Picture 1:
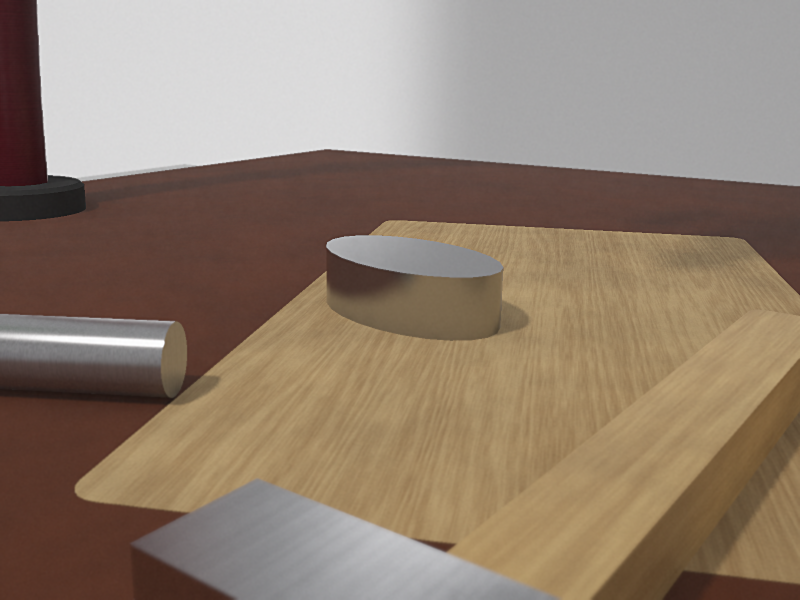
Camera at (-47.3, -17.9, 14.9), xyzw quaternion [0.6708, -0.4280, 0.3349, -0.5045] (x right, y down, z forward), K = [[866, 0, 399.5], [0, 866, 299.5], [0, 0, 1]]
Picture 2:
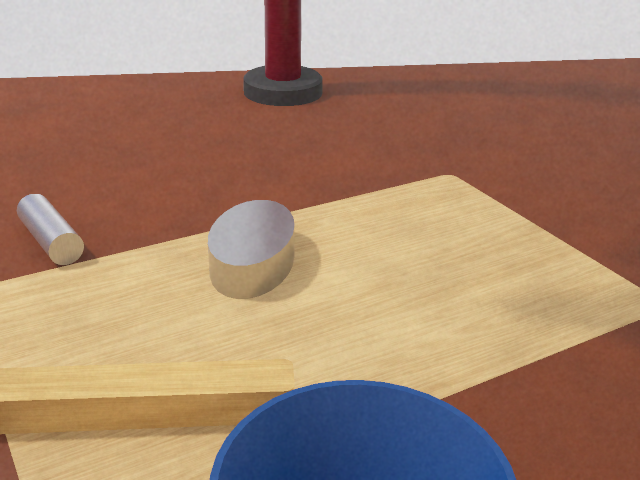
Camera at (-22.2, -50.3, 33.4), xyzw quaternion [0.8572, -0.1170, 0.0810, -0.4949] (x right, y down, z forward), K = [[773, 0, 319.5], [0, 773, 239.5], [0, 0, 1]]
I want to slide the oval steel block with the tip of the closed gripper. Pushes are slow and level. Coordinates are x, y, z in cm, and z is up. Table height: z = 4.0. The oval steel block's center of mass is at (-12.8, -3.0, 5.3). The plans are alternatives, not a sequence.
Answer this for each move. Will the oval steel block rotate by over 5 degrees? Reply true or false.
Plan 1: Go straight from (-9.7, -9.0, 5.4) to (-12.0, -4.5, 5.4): false
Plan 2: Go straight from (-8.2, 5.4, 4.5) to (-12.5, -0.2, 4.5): true
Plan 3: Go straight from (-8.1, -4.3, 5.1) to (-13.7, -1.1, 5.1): true
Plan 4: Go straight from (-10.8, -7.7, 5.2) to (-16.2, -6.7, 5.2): true
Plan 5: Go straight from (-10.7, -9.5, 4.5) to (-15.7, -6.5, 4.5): true
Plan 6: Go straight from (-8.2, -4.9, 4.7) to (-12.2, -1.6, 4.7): true
